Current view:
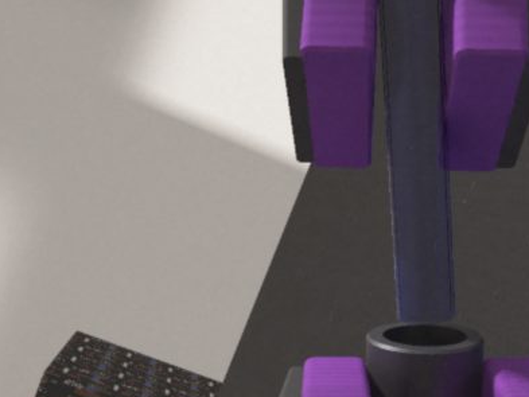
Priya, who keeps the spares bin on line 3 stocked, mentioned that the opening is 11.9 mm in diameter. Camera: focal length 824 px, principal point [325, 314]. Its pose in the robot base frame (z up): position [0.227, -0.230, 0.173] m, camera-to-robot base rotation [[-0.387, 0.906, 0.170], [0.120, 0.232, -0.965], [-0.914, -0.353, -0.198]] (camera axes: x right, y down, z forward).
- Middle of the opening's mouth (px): [424, 335]
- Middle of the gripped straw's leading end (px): [426, 316]
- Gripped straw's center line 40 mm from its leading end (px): [411, 23]
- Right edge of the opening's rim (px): [467, 336]
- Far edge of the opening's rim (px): [425, 324]
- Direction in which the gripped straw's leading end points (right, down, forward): [0.08, 0.96, 0.27]
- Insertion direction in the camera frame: [0.00, 0.97, 0.23]
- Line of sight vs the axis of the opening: 75.2 degrees
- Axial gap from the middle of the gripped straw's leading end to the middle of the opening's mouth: 1.9 mm
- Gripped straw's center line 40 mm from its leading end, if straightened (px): [435, 23]
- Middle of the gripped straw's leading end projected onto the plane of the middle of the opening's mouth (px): [426, 328]

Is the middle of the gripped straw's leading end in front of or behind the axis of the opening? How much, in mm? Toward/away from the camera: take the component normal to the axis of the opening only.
Behind, 3.6 mm

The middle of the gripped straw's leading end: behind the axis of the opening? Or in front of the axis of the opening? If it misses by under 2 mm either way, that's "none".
Behind

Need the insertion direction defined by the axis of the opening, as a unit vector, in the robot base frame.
[0.92, 0.00, -0.39]

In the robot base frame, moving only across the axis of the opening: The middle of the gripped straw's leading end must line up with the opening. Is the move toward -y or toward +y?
+y

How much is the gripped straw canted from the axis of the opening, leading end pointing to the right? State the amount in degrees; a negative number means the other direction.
4.4

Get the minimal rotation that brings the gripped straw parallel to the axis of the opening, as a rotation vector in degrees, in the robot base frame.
[1, -5, 2]

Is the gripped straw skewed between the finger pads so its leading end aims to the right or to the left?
Right

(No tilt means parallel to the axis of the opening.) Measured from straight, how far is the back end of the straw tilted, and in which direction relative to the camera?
2.9°, toward the camera

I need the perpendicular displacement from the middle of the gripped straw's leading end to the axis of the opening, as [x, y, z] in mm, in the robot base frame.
[0.4, 3.4, 0.9]
